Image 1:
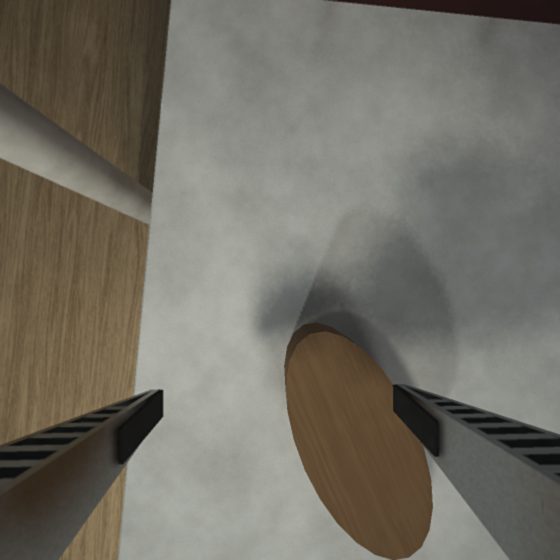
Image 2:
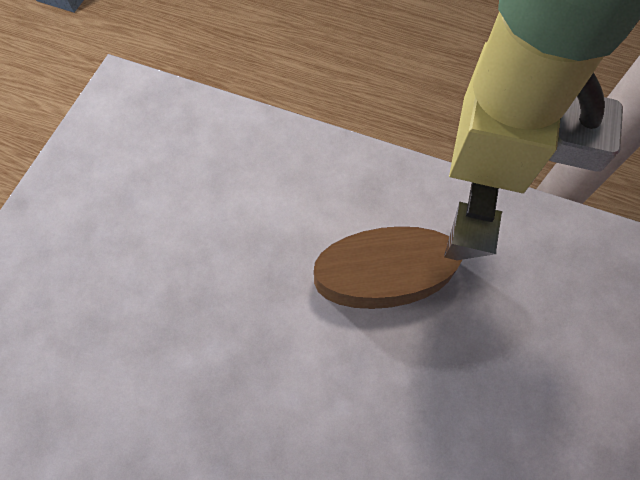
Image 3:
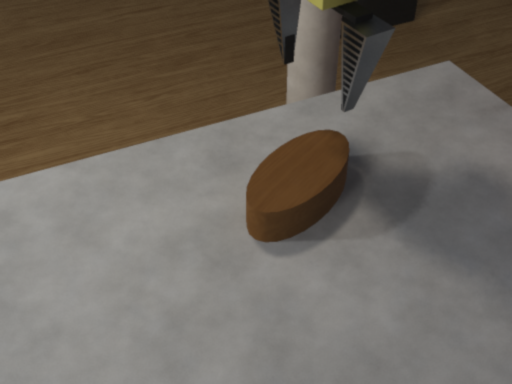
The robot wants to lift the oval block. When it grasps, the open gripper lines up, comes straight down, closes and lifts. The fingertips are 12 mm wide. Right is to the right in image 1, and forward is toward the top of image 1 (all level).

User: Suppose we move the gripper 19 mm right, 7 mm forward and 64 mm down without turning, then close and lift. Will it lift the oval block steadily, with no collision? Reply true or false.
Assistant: false

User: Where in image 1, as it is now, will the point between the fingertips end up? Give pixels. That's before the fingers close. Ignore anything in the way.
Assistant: [306, 348]

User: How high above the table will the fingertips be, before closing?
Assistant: 28 mm

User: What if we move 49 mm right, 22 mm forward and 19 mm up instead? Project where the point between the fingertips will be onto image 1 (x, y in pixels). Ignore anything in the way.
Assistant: [412, 360]

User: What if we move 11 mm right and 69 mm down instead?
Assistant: [294, 357]

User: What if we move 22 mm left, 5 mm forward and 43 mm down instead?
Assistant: [240, 360]

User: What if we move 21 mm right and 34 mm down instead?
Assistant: [316, 374]

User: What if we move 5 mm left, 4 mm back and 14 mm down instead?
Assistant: [268, 397]

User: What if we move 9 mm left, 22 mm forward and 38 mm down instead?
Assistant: [261, 332]

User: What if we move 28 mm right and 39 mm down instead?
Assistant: [328, 371]
